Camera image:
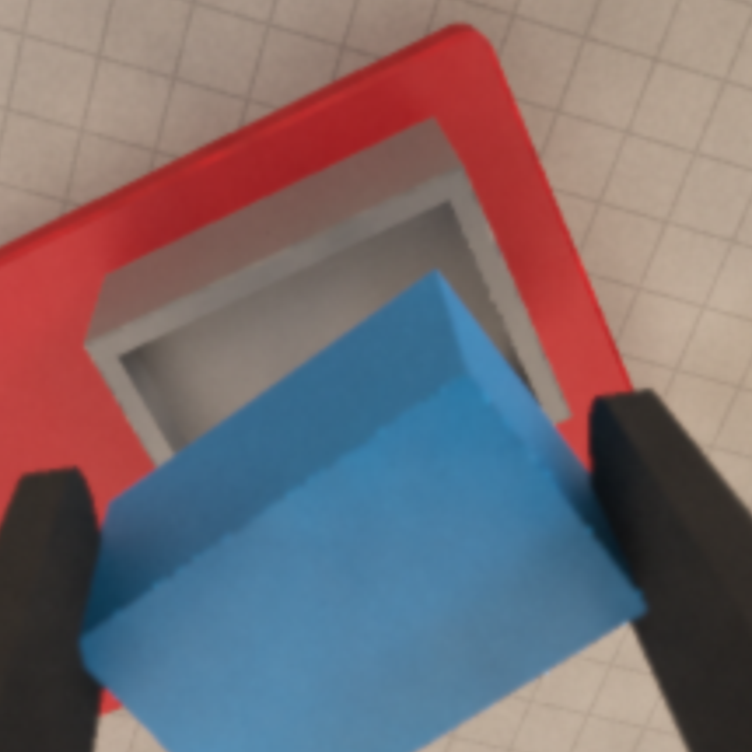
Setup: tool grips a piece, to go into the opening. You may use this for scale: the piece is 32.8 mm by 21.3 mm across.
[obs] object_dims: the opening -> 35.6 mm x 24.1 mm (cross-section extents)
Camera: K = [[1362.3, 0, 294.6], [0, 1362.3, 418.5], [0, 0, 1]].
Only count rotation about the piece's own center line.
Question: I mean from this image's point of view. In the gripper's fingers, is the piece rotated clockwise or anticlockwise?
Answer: anticlockwise
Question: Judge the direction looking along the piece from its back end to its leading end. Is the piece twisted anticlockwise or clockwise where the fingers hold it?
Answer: anticlockwise
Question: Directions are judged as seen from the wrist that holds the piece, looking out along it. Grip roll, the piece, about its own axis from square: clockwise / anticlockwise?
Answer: anticlockwise
